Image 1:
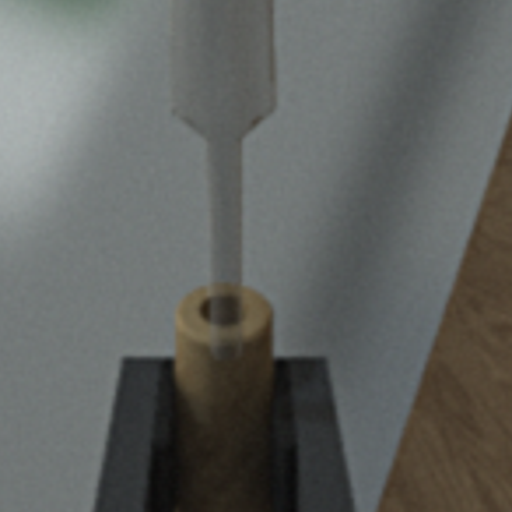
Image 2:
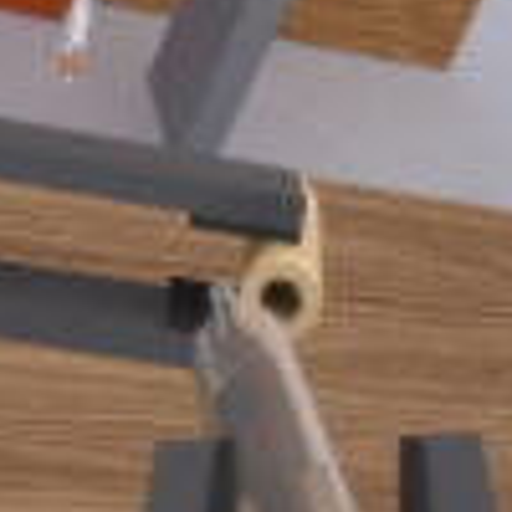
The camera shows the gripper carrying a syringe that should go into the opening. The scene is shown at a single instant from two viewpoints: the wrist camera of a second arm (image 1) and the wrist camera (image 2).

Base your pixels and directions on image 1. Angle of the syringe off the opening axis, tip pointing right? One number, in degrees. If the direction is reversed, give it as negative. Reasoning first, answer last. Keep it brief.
Tip at (226, 352)
30 mm back along its center line: (221, 42)
If it were straight, that would be at (226, 55)
The difference has a component of 4.7 px left
At about 10.3 px/mm, that's 4.7 / 10.3 = 0.5 mm
Its back end leans asin(0.5 / 30) = 1° that way, so its tip points right
=> 1

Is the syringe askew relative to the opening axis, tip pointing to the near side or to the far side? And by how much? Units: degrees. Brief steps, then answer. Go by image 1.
Tip at (226, 352)
30 mm back along its center line: (221, 42)
If it were straight, that would be at (226, 55)
The difference has a component of 15.5 px to the far side
At about 3.63 px/mm, that's 15.5 / 3.63 = 4.3 mm
Its back end leans asin(4.3 / 30) = 8° that way, so its tip points to the near side
=> 8° to the near side

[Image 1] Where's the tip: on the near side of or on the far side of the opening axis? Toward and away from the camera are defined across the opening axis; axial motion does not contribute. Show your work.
Image 1: tip at (226, 352), opening at (224, 309)
Image 2: tip at (221, 292), opening at (279, 301)
Let g be the gap along the axis, d the offset away from image 1's camera, and s the offset to the right in image 1
s ≈ 0.2 mm
In image 1 it looks -3.7 mm out along the axis: 0.83 g + 0.55 d = -3.7
In image 2 it looks -7.2 mm across the axis (right is positive): 0.99 d - 0.13 s = -7.2
Solving: g = 0.3 mm, d = -7.2 mm
=> near side
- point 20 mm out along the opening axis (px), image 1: (224, 127)
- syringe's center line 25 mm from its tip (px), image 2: (241, 361)
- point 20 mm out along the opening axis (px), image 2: (276, 354)
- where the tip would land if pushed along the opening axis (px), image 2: (221, 292)
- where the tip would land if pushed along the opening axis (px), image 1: (226, 356)
